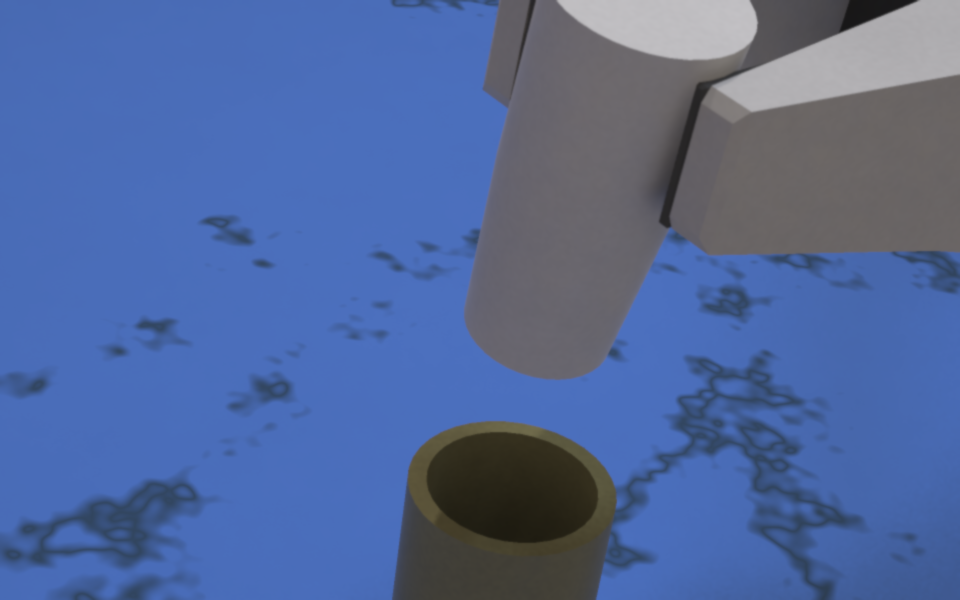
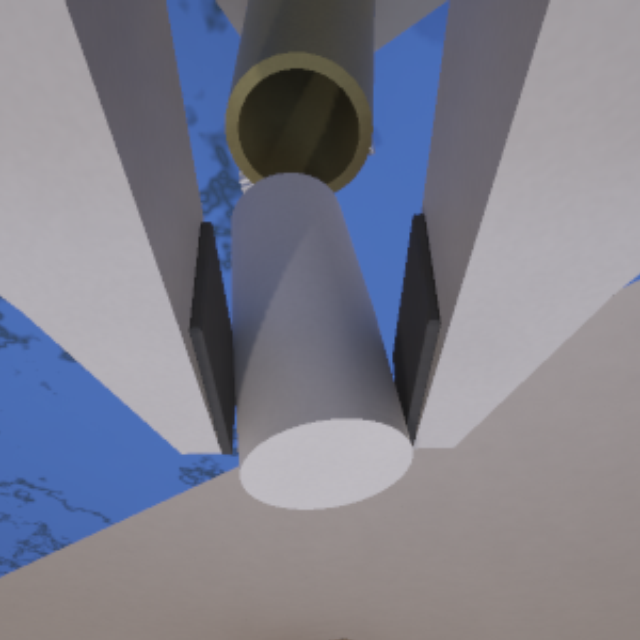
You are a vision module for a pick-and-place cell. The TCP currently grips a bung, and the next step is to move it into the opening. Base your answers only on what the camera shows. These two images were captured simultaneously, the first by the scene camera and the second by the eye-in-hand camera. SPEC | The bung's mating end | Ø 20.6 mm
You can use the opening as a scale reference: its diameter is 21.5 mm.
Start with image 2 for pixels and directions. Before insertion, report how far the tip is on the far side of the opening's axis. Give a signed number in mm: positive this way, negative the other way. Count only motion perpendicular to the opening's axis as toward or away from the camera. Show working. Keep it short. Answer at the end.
Image 2: tip at (286, 224), opening at (298, 134)
Image 1: tip at (537, 325), opening at (512, 485)
Let g be the gap along the axis, d the offset away from image 2's camera, and s the offset to the right in image 2
s ≈ -0.4 mm
In image 2 it looks 12.4 mm out along the axis: 0.53 g + 0.85 d = 12.4
In image 1 it looks 18.7 mm out along the axis: 0.78 g - 0.39 d - 0.48 s = 18.7
Solving: g = 23.6 mm, d = -0.2 mm
Answer: -0.2
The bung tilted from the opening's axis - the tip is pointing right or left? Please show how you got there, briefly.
Tip at (286, 224)
30 mm back along its center line: (310, 373)
If it were straight, that would be at (270, 373)
The difference has a component of 40.5 px right
At about 7.32 px/mm, that's 40.5 / 7.32 = 5.5 mm
Its back end leans asin(5.5 / 30) = 11° that way, so its tip points left
Answer: left
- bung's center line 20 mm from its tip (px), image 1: (583, 192)
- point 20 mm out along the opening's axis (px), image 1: (535, 352)
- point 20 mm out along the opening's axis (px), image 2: (290, 210)
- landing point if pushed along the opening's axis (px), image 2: (296, 134)
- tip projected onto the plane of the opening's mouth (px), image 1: (510, 483)
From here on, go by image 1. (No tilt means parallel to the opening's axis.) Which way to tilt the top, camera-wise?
Away from the camera.
